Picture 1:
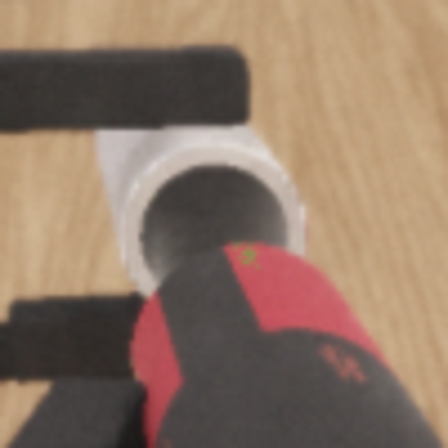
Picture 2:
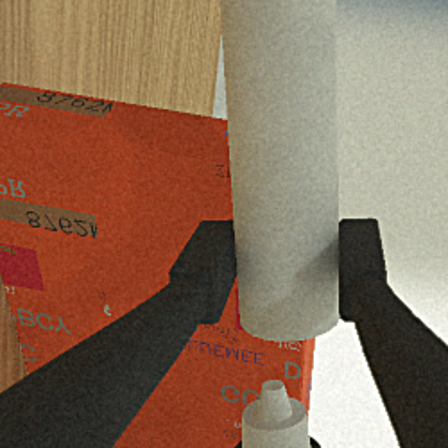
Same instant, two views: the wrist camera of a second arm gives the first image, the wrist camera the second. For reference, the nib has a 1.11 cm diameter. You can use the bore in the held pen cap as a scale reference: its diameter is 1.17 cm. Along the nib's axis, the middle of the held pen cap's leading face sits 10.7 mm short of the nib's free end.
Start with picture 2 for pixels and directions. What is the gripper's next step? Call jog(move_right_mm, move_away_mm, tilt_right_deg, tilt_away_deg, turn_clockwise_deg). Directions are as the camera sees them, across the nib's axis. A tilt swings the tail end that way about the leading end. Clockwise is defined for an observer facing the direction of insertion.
jog(-3.1, 0.0, 0, 0, 0)
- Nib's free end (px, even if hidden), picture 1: [227, 309]
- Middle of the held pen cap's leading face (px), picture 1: [215, 237]
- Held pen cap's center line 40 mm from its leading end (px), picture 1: [175, 154]
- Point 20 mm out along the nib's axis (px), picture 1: [202, 251]
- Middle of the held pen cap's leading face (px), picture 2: [290, 320]
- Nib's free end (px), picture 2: [273, 385]
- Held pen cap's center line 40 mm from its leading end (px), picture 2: [279, 40]
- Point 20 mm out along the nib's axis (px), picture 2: [266, 262]
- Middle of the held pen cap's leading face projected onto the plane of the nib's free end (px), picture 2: [293, 383]
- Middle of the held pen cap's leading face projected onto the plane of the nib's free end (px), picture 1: [229, 268]
